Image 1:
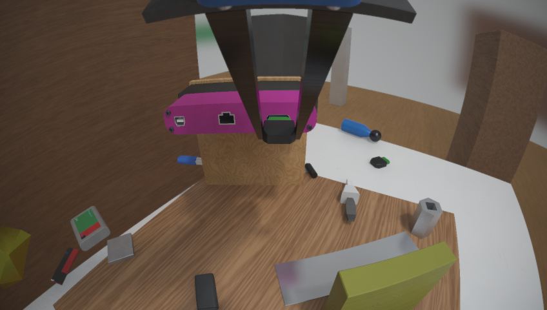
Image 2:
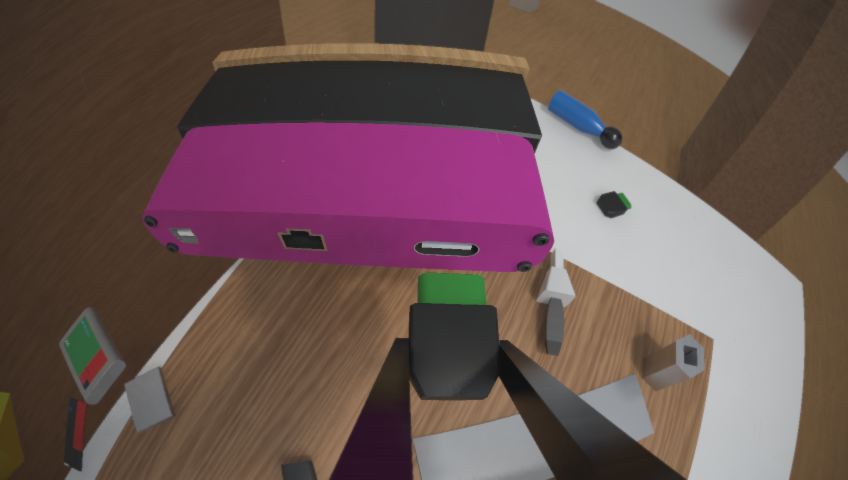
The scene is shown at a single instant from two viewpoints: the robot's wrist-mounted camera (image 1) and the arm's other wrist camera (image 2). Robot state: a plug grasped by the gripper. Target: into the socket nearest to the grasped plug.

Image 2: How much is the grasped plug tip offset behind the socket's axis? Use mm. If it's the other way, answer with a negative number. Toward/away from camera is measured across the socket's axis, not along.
-2.5
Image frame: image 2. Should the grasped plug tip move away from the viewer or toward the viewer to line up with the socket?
away
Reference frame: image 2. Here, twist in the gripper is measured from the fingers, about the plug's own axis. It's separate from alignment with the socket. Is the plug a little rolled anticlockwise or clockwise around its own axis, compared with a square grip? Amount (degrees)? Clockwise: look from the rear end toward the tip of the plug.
0.0 degrees
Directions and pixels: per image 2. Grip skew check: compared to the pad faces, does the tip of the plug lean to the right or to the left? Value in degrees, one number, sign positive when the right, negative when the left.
0.0
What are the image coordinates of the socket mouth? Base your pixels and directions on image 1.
(278, 118)
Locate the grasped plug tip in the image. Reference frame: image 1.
(279, 120)
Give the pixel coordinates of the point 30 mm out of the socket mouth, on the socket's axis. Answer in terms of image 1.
(278, 134)
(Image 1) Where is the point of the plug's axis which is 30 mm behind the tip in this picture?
(279, 137)
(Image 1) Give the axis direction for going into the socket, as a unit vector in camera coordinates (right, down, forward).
[0.00, -0.52, 0.85]
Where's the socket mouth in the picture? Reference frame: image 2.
(446, 249)
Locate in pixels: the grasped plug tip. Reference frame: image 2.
(451, 278)
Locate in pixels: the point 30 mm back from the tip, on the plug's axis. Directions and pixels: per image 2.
(453, 388)
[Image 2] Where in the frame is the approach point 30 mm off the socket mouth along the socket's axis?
(448, 348)
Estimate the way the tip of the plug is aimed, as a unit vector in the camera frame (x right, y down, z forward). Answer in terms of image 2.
[0.00, -0.85, 0.52]
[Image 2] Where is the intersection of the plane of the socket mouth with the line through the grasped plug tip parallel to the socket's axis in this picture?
(450, 244)
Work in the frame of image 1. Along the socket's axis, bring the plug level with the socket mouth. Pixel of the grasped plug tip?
(279, 115)
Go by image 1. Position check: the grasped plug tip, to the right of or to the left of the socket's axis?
right
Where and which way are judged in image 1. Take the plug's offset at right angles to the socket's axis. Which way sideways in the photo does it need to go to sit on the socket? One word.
left
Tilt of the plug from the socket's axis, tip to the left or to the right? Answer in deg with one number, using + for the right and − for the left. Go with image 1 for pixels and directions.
0.0
